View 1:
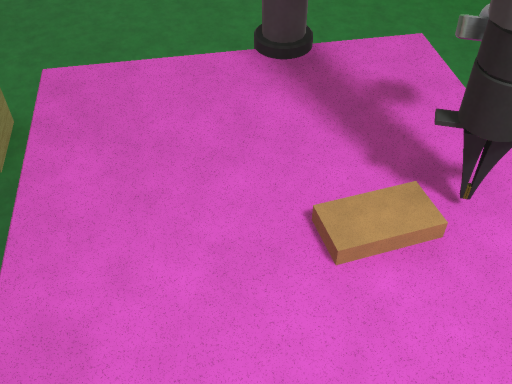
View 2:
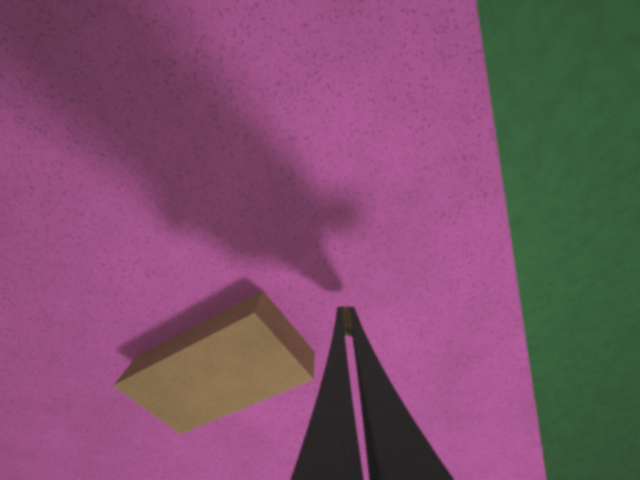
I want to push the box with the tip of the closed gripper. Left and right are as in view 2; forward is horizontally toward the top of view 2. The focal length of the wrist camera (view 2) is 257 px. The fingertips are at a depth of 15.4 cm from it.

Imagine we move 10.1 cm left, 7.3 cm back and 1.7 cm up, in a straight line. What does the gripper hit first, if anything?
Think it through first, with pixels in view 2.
Path of the gripper's tip: (345, 310) to (189, 414)
Height above the table: 1.4 cm to 3.1 cm
After 3.7 cm, a finger hits the box at (287, 350).
Answer: The box
